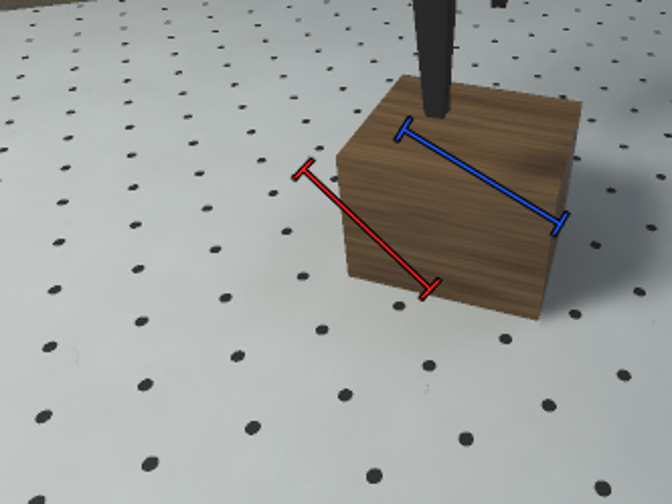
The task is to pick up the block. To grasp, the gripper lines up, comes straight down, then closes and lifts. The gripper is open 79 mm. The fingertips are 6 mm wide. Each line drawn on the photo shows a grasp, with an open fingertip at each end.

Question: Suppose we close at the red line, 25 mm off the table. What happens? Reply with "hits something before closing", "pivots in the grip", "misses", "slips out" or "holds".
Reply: slips out
